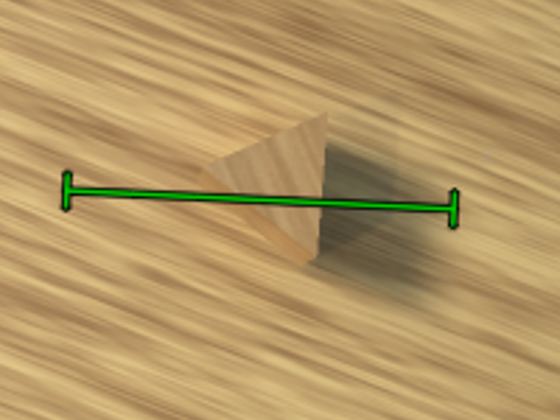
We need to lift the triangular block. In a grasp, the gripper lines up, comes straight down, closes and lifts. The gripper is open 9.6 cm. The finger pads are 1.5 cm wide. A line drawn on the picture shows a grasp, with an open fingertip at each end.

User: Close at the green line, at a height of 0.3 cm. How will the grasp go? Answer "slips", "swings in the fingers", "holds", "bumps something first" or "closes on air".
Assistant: holds
